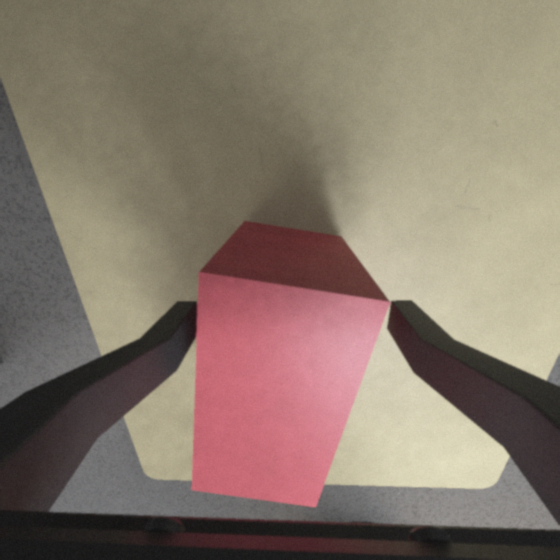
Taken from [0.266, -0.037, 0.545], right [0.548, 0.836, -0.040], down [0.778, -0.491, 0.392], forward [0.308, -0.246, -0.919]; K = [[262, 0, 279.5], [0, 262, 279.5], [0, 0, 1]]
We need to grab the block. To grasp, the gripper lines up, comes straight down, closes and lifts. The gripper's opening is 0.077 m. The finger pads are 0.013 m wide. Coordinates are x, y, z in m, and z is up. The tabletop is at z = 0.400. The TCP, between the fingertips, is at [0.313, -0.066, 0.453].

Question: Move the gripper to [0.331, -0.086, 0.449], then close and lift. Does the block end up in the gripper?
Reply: Yes.

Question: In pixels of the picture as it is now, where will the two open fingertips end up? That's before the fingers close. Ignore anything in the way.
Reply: [193, 358] and [360, 359]

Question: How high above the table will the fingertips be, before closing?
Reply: 0.049 m

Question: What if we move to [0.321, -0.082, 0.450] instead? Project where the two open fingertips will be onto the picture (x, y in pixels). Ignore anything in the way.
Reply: [184, 340] and [358, 341]

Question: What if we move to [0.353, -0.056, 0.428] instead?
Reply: [276, 337] and [423, 338]
